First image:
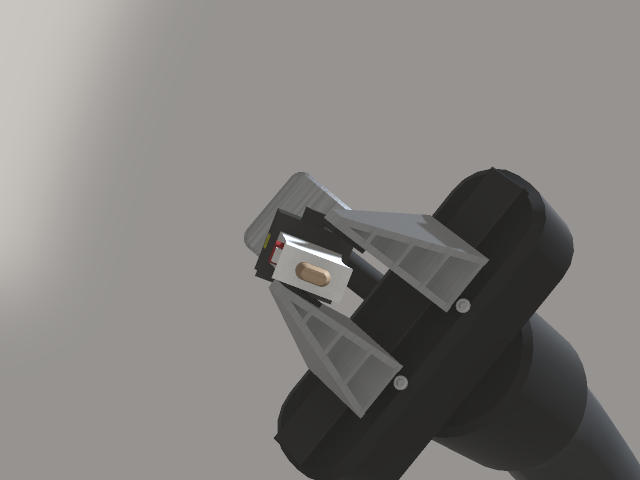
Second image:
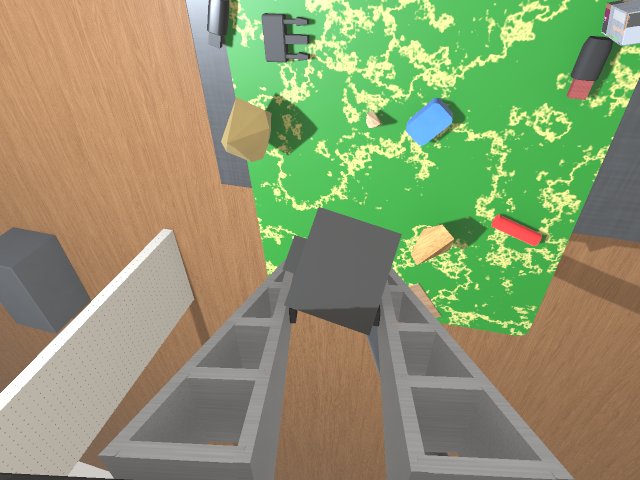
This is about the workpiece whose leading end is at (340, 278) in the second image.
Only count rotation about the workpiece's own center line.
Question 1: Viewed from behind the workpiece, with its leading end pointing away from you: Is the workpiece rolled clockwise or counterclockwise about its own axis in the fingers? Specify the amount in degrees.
clockwise, 17 deg
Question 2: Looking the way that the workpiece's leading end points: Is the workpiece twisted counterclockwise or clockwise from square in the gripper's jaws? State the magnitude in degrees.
clockwise, 17 deg
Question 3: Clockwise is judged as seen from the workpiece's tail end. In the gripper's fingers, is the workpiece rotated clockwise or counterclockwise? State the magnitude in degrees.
clockwise, 17 deg
